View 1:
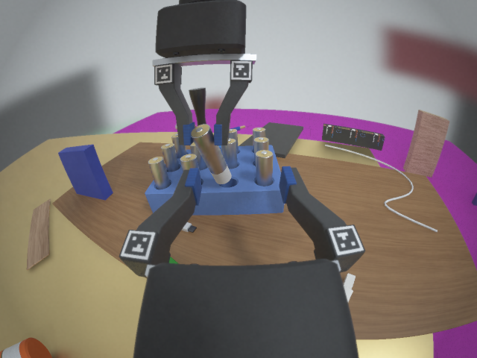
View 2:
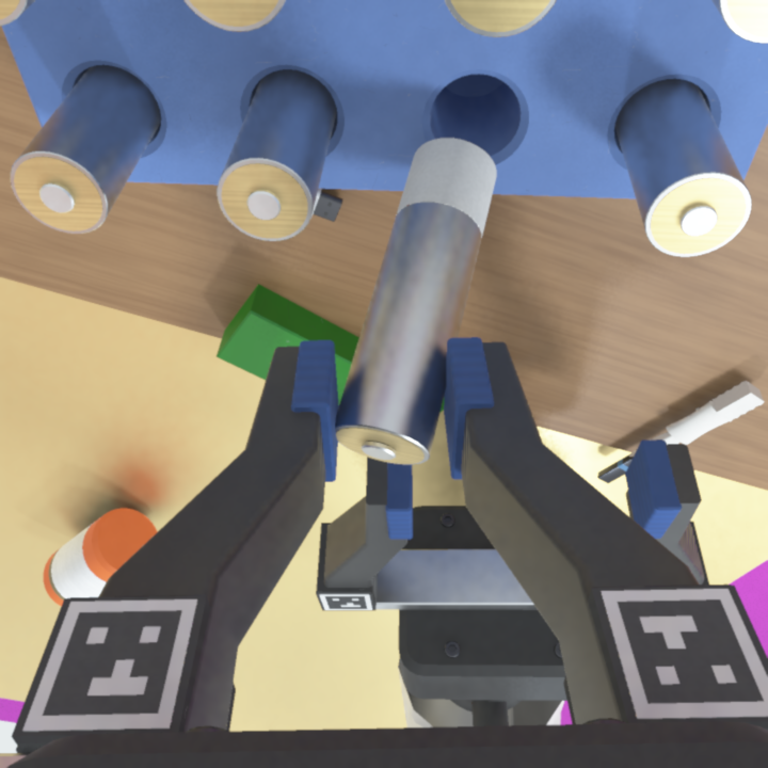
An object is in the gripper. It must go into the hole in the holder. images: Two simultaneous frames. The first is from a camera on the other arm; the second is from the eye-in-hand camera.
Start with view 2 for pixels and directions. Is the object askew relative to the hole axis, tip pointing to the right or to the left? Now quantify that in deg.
right, 12 degrees

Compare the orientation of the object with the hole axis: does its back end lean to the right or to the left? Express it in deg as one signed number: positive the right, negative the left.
-12

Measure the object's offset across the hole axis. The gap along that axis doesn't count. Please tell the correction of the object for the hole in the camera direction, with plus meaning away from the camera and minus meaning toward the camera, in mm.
-5.3 mm

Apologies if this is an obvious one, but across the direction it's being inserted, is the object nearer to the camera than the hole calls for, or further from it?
further

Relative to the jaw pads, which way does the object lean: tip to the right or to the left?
right

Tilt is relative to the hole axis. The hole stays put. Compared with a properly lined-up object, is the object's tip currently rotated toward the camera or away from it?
The tip is rotated 17° toward the camera.

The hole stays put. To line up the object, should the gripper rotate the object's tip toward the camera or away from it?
Rotate the tip 17° away from the camera.

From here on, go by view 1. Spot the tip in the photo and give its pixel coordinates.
[223, 177]

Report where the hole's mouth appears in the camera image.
[228, 181]

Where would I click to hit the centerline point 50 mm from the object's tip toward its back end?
[206, 143]

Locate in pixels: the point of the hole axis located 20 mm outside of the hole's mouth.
[226, 166]

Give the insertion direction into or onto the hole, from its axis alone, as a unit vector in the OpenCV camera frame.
[0.07, 0.84, 0.54]

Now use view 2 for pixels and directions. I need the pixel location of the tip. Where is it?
[454, 167]

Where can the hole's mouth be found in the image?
[475, 122]

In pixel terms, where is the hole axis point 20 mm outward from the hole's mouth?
[476, 172]

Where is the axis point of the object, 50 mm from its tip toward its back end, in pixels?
[399, 373]

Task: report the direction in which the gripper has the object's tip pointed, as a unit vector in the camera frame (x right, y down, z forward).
[0.25, -0.89, 0.38]

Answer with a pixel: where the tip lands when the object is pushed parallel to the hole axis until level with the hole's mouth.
[455, 145]

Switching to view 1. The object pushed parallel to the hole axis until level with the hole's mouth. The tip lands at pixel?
[224, 184]

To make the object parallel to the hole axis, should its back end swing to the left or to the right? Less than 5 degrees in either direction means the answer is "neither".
right

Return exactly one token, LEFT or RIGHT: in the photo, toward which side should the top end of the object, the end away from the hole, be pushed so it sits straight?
RIGHT
